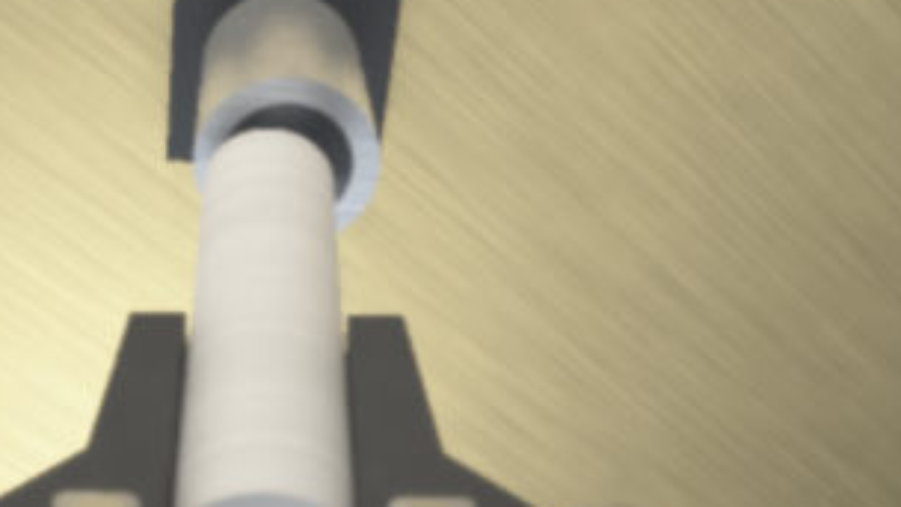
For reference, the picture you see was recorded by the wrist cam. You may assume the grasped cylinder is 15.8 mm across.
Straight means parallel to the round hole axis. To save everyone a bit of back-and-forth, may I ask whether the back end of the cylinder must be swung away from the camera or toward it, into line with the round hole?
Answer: Toward
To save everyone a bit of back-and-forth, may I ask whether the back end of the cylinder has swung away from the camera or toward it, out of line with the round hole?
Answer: Away
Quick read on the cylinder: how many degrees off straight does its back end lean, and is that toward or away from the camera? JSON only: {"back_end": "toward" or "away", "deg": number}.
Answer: {"back_end": "away", "deg": 8}
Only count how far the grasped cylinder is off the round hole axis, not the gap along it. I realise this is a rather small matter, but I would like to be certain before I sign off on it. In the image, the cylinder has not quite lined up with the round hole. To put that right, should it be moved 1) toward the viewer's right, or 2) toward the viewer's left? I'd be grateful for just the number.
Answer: 1
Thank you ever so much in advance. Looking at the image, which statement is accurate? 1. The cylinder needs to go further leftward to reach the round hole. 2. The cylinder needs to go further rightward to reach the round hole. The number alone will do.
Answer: 2
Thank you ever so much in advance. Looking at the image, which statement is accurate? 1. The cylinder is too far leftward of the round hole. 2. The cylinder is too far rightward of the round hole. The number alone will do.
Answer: 1
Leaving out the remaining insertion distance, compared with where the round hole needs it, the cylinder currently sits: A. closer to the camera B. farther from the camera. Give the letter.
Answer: B
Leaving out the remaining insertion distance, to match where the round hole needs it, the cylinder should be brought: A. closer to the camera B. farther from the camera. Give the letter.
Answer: A
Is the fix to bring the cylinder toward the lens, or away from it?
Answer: Toward the lens, 1 mm.
